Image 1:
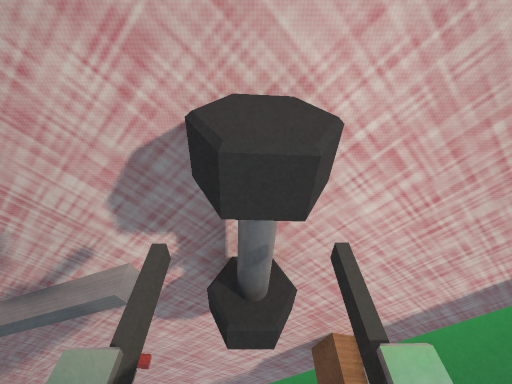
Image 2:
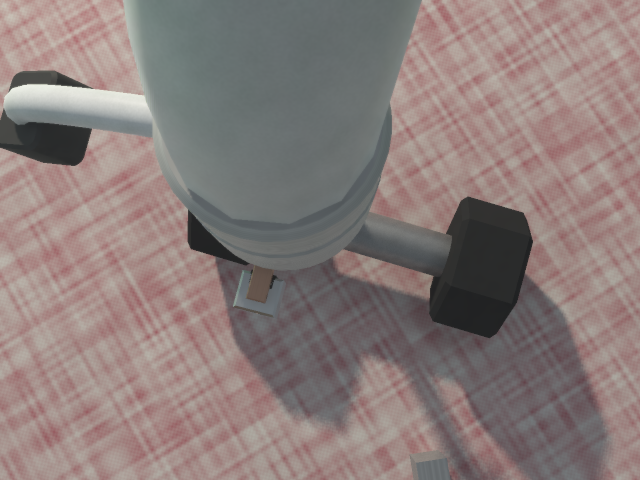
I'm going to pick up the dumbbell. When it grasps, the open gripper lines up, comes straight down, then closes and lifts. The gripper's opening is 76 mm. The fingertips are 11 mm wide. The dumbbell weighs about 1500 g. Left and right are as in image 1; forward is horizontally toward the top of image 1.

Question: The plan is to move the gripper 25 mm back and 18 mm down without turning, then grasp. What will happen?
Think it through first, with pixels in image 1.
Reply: Open fingertips: [186, 254] and [316, 253]
Their height above the table: 46 mm
Way in: clear.
Between the pads: nothing. They close 3 mm short of it.
Answer: The fingers miss it, and close on air.
